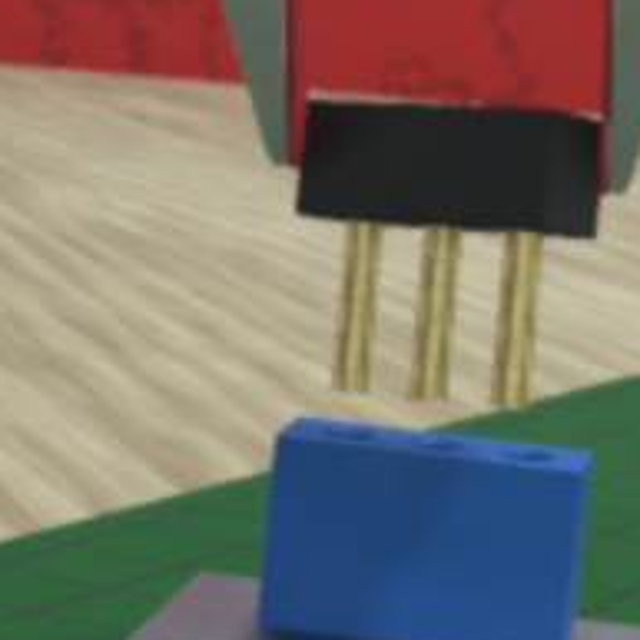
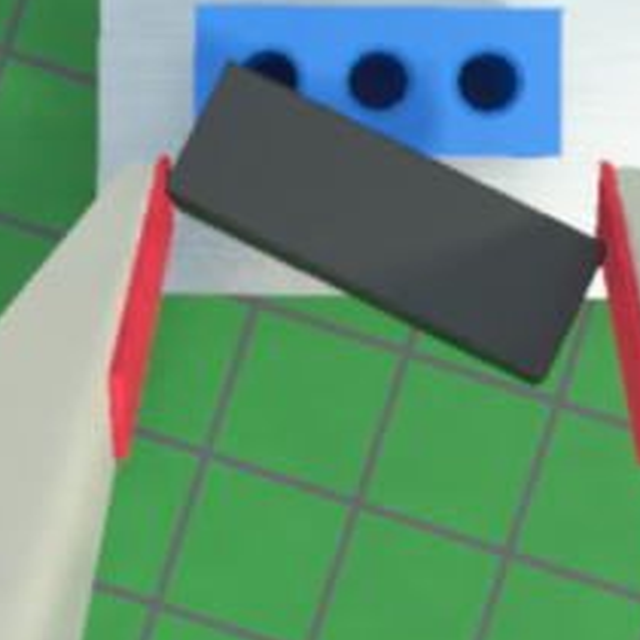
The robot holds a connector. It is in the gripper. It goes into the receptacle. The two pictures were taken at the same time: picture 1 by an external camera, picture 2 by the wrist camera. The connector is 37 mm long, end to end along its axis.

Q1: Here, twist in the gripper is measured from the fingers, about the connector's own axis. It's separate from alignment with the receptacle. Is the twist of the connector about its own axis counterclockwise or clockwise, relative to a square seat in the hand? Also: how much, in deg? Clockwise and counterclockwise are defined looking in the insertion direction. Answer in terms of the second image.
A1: clockwise, 25.8°
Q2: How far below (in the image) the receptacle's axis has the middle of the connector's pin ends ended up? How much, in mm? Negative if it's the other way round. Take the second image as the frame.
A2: 19
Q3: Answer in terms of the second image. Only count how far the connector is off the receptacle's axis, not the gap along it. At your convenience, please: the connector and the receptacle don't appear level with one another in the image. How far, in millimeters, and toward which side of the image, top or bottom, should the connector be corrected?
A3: Toward the top, 19 mm
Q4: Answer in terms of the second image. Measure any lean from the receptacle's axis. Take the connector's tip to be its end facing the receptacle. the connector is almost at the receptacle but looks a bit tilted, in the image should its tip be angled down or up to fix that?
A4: its tip should be angled up.
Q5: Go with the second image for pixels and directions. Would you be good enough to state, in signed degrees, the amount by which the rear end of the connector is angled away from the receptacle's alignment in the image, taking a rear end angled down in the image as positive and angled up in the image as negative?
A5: -8.5°
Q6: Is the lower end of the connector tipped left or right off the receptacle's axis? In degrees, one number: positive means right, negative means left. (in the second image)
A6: 1.6
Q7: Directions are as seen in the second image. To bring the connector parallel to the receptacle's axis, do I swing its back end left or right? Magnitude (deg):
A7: right, 1.6°
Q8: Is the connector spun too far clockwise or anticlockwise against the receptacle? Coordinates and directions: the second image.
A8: clockwise
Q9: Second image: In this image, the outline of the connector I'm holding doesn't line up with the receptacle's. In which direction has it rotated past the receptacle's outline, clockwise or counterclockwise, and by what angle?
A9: Clockwise, 25.8°.
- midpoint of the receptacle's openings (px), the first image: [436, 443]
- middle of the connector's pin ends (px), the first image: [427, 400]
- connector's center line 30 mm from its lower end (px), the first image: [450, 162]
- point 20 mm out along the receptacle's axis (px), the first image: [452, 294]
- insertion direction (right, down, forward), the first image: [-0.11, 0.99, 0.08]
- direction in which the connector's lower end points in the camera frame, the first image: [-0.09, 0.99, -0.07]
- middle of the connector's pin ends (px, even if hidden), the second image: [384, 259]
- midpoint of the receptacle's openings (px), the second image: [378, 80]
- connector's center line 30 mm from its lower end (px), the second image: [384, 226]
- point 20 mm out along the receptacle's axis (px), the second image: [383, 71]
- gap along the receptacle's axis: 9 mm
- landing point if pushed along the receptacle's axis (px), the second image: [381, 255]
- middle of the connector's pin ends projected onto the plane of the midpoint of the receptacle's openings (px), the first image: [420, 469]
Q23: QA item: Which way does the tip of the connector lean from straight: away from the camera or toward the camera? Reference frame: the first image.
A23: The tip leans 8.6° toward the camera.
